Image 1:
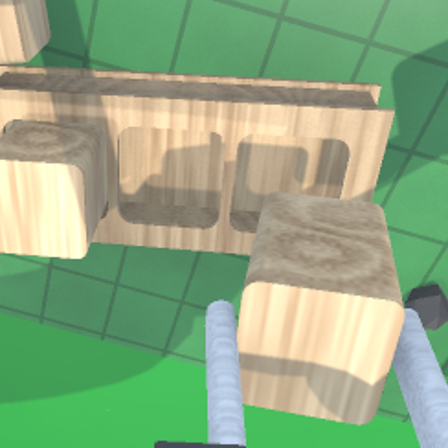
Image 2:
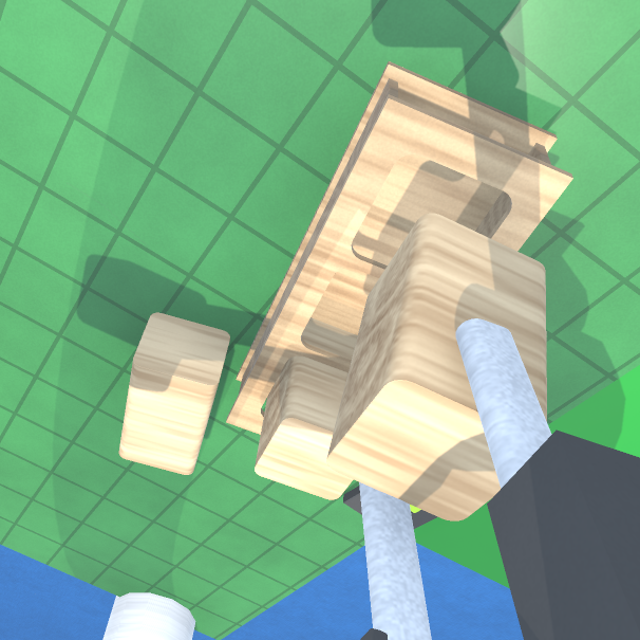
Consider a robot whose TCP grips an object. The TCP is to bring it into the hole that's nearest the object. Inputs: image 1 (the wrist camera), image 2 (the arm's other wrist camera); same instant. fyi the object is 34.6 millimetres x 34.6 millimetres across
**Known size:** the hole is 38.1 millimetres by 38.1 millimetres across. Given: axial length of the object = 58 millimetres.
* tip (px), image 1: x=314, y=250
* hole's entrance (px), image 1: x=286, y=188
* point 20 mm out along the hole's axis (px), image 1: x=289, y=214
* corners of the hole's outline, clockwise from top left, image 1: x=238, y=133, x=353, y=140, x=331, y=239, x=228, y=231
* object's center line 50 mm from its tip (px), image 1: x=311, y=338
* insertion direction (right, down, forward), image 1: [0.14, -0.60, 0.79]
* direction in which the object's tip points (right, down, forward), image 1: [0.25, -0.51, 0.83]
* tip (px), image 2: x=450, y=287
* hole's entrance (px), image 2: x=428, y=227
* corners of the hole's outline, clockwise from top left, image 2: x=402, y=148, x=520, y=198, x=450, y=295, x=345, y=253
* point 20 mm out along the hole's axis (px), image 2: x=431, y=262
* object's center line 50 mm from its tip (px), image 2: x=432, y=430
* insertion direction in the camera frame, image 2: [0.15, -0.69, 0.71]
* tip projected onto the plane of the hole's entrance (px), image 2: x=442, y=210
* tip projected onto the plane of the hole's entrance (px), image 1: x=305, y=192
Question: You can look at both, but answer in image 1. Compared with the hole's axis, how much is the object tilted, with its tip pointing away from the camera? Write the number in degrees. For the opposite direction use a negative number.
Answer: 6.9
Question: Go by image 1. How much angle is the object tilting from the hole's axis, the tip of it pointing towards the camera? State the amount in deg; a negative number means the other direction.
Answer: -6.9
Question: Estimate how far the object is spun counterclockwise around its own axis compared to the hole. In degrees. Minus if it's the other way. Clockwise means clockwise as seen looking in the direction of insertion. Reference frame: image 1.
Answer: -0.2
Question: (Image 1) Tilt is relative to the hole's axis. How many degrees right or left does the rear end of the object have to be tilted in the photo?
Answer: 4.5° right.
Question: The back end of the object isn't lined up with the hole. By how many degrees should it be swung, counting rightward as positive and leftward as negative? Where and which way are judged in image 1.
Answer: +4.5°
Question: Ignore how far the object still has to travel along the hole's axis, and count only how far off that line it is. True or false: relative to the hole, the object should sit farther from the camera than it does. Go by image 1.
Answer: False
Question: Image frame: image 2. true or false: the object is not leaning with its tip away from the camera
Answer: true
